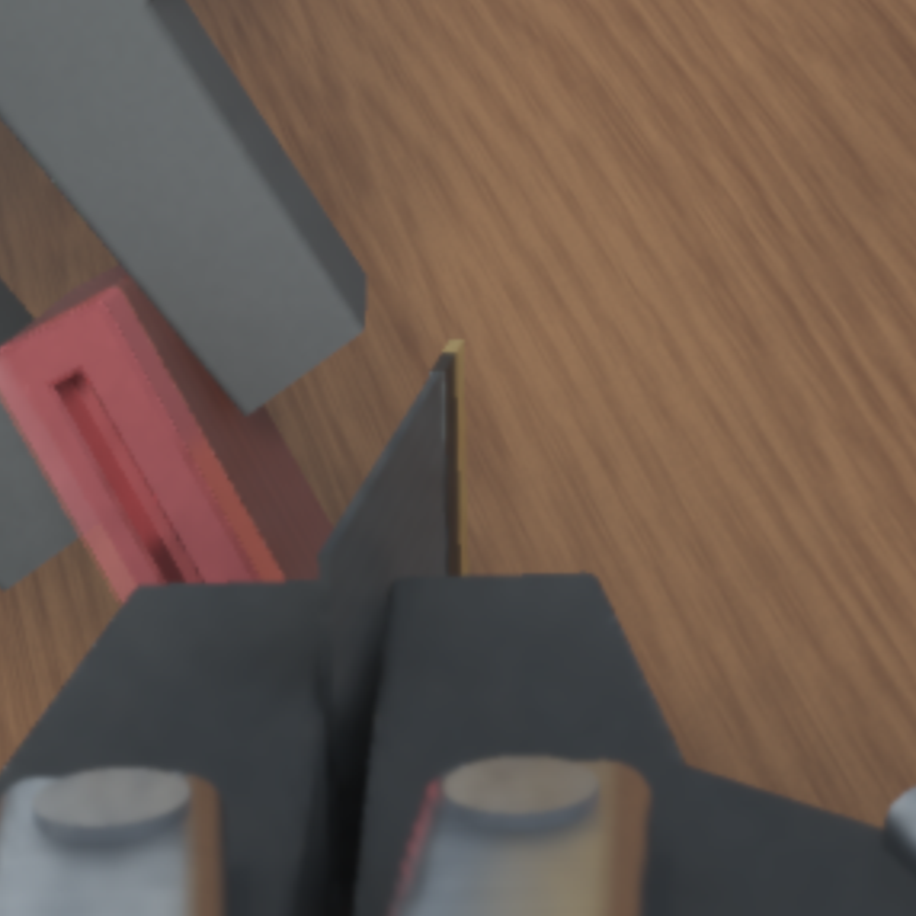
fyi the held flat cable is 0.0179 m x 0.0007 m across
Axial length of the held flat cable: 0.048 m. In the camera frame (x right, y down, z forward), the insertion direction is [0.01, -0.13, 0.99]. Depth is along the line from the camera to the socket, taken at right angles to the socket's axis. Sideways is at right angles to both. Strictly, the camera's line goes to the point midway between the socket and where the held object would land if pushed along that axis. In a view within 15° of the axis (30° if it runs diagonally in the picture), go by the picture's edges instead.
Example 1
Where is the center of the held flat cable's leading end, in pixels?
(460, 503)

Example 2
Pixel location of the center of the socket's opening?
(151, 529)

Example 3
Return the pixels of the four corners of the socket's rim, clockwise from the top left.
(52, 386), (79, 372), (249, 670), (222, 684)

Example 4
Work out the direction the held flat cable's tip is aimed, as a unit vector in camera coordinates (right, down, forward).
[0.06, -0.11, 0.99]

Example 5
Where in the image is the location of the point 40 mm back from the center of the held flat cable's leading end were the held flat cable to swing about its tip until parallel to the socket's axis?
(410, 752)

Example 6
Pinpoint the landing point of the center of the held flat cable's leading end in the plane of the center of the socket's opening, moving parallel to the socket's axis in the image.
(461, 496)

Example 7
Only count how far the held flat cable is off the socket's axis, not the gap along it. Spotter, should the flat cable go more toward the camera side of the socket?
No

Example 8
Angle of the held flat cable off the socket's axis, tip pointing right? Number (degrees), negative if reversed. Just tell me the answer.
3.0

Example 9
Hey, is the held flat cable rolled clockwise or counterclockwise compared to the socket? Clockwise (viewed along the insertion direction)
clockwise

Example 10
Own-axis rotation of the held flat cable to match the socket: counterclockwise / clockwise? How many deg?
counterclockwise, 27.3°

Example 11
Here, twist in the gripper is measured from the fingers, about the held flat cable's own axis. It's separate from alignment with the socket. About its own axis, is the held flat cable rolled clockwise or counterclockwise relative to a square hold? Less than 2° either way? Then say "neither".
neither
